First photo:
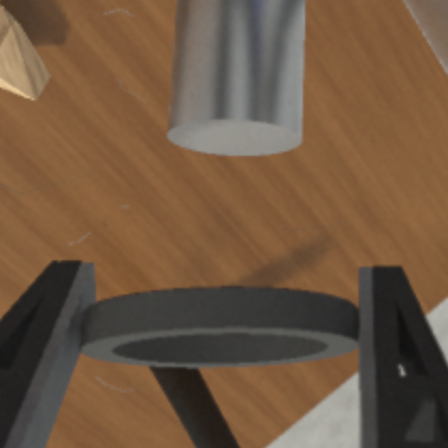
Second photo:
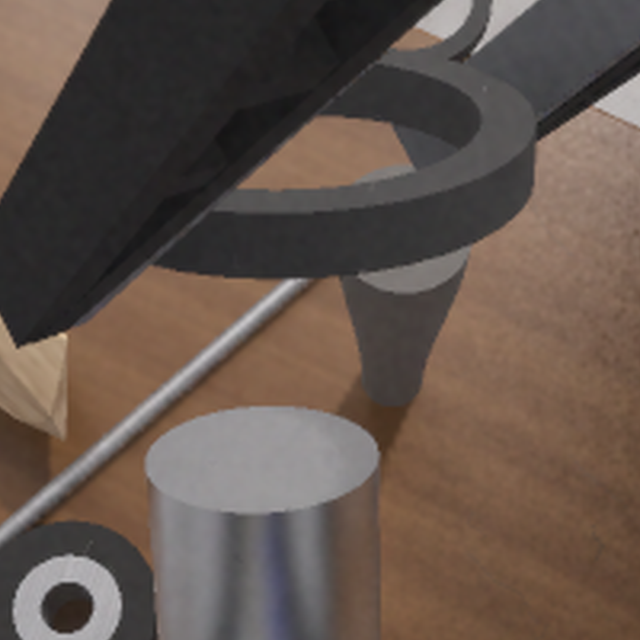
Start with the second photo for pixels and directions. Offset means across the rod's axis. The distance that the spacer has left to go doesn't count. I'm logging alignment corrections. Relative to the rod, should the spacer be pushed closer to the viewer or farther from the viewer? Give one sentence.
It should be pushed farther from the viewer.
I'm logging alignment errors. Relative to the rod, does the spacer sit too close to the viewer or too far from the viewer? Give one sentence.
It sits too close to the viewer.
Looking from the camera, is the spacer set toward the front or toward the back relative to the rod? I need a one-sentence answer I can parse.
It is set toward the front.
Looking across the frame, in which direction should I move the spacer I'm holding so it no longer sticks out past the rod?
To the left.
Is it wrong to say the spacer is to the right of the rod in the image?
No
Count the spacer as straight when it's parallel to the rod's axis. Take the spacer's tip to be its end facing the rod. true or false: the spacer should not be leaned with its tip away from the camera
true
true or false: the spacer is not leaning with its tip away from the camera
false
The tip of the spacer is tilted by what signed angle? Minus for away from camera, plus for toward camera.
-3°
